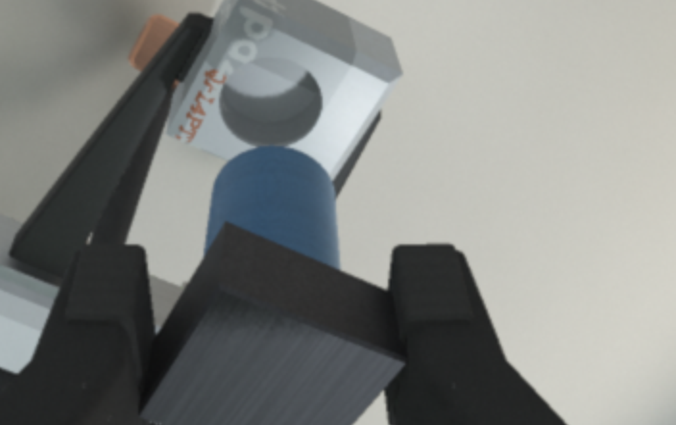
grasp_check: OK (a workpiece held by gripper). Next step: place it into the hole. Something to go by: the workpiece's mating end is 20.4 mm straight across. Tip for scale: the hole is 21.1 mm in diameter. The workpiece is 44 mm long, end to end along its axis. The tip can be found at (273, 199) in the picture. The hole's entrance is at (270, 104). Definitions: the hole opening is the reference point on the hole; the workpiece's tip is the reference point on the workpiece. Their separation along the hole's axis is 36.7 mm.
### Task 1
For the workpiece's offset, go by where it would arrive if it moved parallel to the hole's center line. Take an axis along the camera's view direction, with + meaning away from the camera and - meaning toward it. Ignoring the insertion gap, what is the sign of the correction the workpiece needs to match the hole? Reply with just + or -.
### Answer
+

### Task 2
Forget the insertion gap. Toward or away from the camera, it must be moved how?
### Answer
Away from the camera

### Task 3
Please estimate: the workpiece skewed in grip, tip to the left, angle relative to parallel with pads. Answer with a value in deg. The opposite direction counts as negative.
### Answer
-1.2
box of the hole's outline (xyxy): [219, 57, 322, 148]
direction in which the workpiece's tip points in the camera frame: [0.02, -0.51, 0.86]
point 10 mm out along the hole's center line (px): (271, 128)
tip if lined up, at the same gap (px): (273, 209)
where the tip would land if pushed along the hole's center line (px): (270, 94)
